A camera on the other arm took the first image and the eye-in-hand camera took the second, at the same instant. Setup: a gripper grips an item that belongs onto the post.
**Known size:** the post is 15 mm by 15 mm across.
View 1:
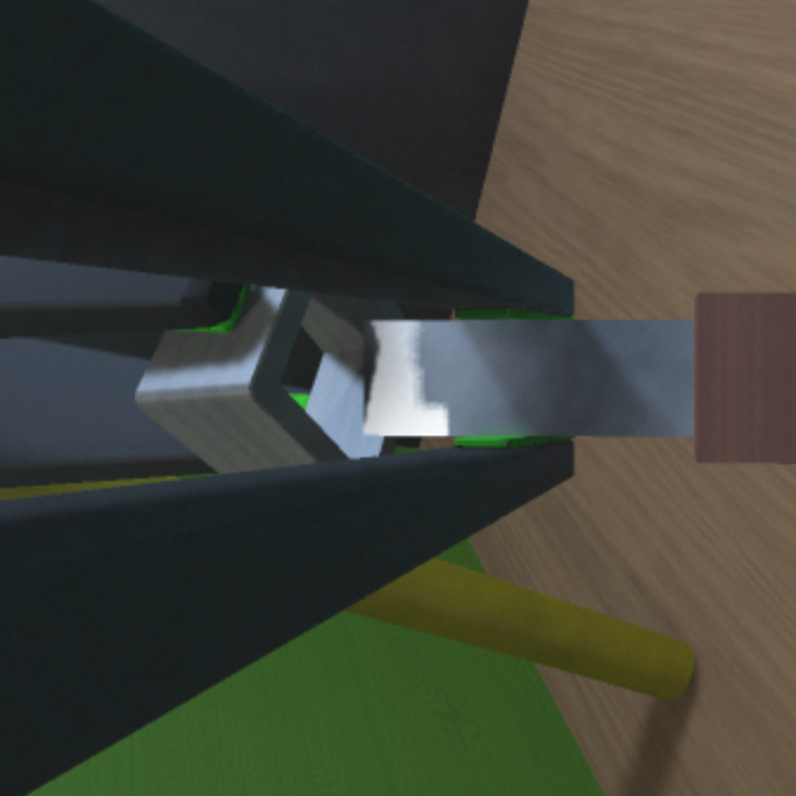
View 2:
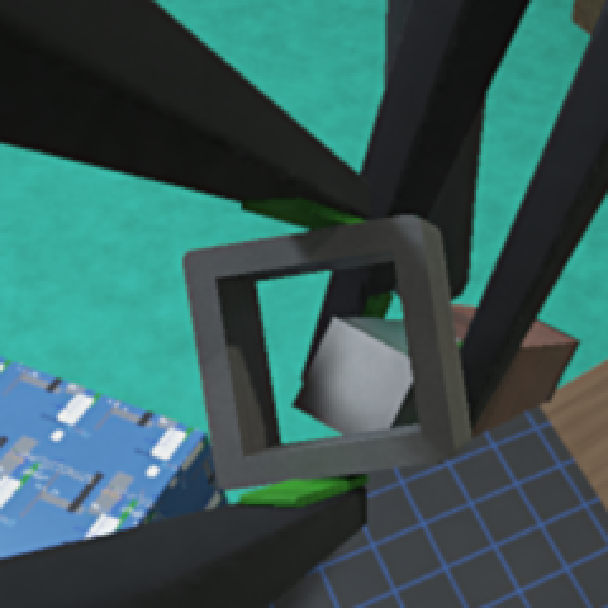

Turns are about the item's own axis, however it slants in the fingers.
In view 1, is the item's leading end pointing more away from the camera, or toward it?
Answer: Toward
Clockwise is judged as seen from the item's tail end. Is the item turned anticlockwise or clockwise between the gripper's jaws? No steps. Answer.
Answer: Anticlockwise
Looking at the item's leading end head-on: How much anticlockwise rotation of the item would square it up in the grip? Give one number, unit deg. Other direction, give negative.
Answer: +9
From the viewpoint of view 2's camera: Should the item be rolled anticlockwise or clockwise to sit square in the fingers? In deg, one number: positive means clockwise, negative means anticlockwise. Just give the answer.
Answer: +9
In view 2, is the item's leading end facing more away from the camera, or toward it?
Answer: Away
